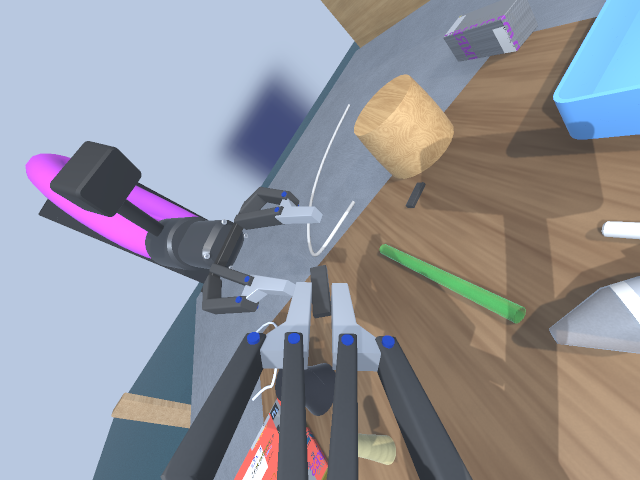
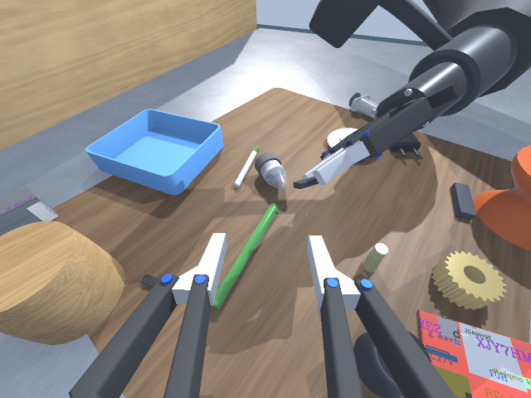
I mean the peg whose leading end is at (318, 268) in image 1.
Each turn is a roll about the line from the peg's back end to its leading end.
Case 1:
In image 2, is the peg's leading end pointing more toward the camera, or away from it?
toward

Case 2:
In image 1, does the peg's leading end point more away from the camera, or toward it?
away

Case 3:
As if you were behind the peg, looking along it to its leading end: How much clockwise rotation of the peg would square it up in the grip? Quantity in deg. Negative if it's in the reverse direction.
14

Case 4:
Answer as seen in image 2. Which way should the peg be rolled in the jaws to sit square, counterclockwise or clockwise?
counterclockwise

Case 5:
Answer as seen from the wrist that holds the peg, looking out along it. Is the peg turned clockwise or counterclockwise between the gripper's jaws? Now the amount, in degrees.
counterclockwise, 14°

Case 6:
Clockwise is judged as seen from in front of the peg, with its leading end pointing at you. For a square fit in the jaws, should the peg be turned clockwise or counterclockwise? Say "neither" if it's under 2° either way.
counterclockwise
